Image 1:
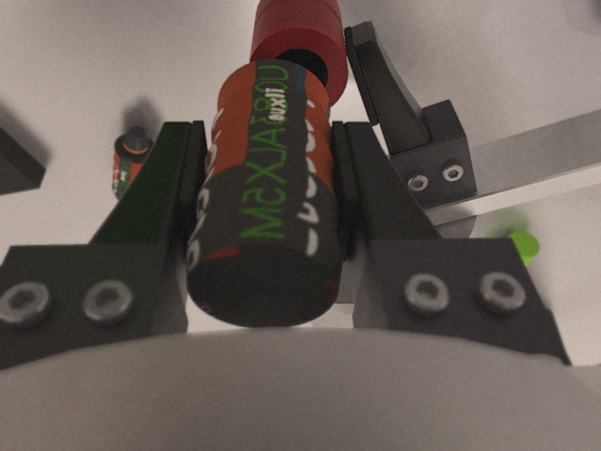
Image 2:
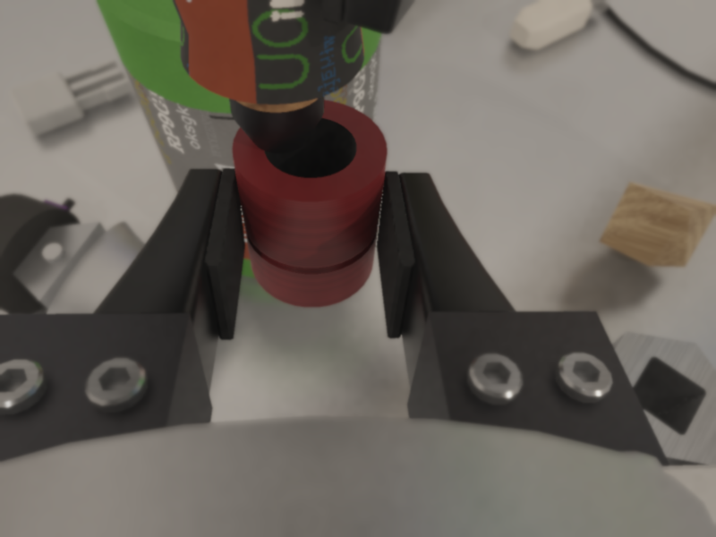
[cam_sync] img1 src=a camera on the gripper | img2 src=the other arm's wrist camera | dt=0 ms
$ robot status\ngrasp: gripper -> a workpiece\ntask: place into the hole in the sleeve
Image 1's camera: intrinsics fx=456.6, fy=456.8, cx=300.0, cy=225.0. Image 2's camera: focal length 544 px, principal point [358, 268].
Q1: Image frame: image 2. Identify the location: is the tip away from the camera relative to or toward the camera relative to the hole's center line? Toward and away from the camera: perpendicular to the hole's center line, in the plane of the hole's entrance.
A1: Away

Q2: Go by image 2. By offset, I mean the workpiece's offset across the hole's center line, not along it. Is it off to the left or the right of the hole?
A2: left
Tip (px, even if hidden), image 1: [276, 76]
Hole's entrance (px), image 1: [298, 76]
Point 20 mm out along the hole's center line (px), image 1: [298, 141]
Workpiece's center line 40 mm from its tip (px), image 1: [266, 231]
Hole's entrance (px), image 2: [310, 145]
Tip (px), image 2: [279, 135]
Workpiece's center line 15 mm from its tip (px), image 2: [272, 21]
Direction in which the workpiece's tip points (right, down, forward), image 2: [-0.06, 0.61, 0.79]
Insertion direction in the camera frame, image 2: [-0.05, 0.60, 0.80]
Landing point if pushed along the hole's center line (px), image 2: [279, 136]
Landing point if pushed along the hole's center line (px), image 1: [276, 76]

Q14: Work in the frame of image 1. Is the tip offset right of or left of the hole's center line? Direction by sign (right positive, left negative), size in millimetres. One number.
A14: -4

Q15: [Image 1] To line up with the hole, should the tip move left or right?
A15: Right
